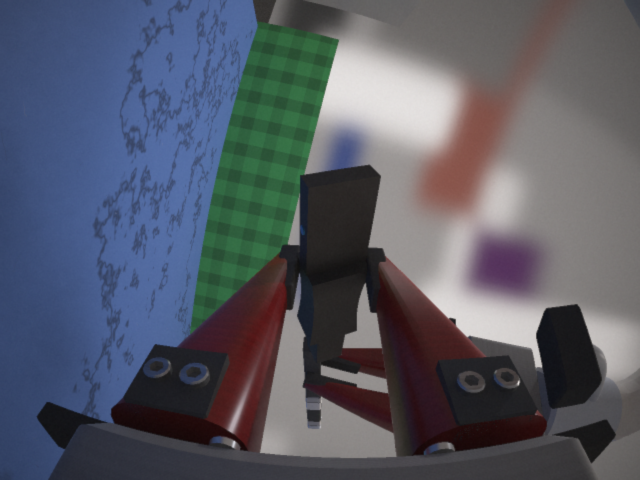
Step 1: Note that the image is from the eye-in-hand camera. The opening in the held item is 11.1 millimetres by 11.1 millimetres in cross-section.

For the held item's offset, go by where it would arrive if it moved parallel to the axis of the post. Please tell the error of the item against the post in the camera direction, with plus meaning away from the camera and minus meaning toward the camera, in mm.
-8 mm

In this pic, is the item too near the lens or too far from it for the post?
Too near

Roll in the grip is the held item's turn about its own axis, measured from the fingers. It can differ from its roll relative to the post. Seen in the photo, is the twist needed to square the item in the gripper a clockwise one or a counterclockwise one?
It's a clockwise twist.

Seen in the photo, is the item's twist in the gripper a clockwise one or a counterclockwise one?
It's a counterclockwise twist.

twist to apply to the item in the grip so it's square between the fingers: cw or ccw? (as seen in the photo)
cw

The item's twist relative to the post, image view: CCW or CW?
CCW

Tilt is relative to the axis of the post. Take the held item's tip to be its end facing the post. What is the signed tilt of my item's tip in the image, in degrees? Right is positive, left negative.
-2°

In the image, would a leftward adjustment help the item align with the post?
Yes

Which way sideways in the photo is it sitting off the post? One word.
right

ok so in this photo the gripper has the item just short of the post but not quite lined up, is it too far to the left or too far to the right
too far to the right
